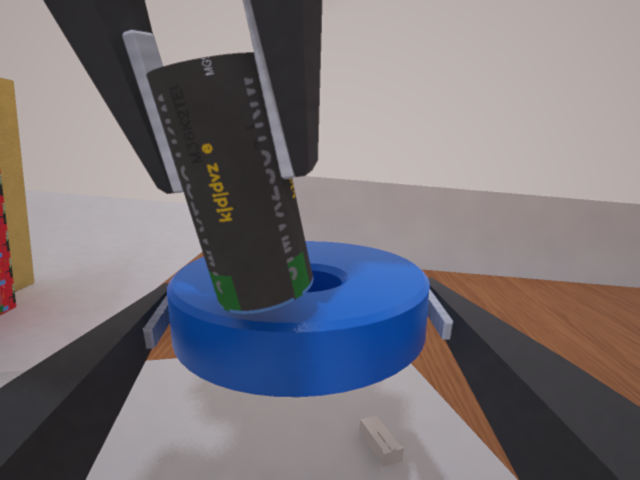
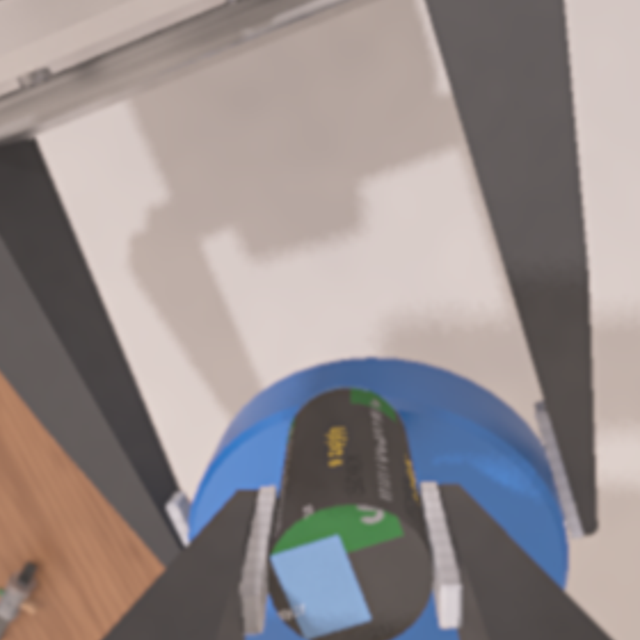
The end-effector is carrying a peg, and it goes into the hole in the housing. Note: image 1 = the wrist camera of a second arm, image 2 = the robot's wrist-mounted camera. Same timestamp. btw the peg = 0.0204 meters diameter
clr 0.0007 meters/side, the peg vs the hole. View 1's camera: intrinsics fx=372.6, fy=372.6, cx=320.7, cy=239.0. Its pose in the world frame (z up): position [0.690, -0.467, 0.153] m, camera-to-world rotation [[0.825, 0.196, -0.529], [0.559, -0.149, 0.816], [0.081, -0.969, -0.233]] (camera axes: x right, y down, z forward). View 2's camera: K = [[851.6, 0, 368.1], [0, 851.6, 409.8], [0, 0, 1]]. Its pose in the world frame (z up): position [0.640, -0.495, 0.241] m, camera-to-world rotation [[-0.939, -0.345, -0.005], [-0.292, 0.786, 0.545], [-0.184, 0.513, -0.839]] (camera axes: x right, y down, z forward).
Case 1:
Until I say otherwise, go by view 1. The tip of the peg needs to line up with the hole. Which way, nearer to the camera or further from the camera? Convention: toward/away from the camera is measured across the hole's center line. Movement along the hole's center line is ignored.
further
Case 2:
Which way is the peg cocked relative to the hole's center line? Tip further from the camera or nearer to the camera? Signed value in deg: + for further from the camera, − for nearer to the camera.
+6
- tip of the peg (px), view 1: [266, 286]
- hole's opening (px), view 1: [303, 276]
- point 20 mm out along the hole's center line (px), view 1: [302, 205]
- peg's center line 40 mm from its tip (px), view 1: [213, 86]
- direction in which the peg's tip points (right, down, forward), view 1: [0.18, 0.92, 0.35]
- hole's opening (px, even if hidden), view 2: [358, 542]
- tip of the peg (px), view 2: [347, 443]
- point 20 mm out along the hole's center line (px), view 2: [345, 616]
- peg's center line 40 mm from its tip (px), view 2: [350, 566]
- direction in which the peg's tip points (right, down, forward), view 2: [-0.03, -0.35, 0.94]
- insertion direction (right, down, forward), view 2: [0.11, -0.50, 0.86]
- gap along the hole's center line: 6.4 mm
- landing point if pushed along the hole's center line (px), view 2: [352, 423]
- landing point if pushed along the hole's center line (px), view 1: [267, 314]
